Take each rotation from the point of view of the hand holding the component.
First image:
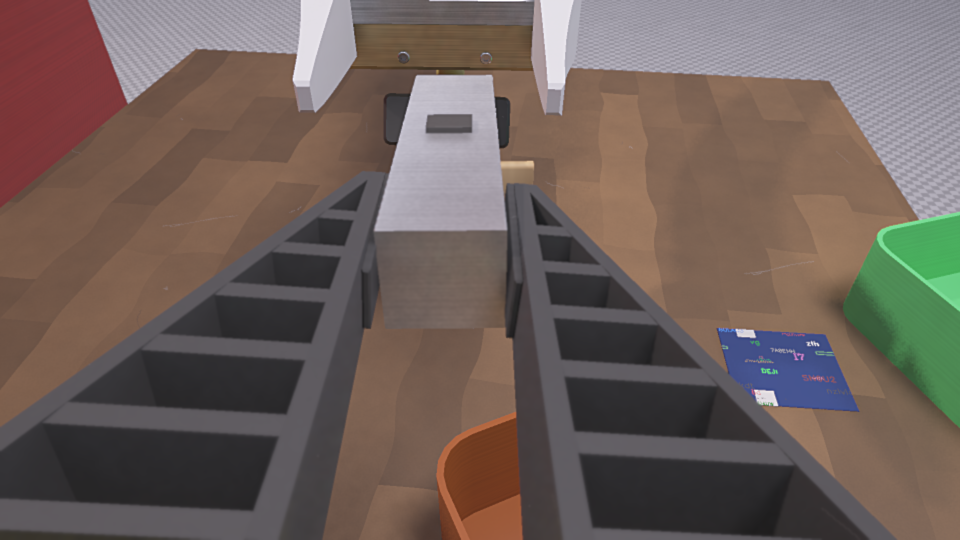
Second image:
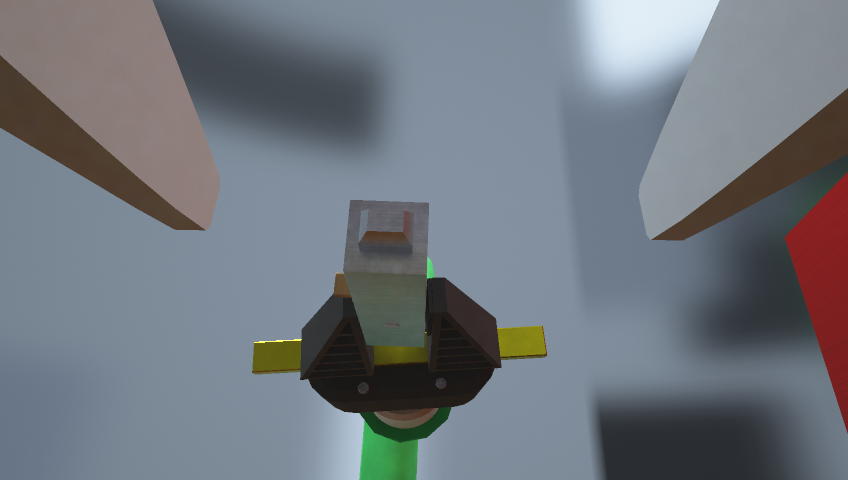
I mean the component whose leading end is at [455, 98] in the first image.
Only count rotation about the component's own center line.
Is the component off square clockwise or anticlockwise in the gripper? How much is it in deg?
anticlockwise, 6°
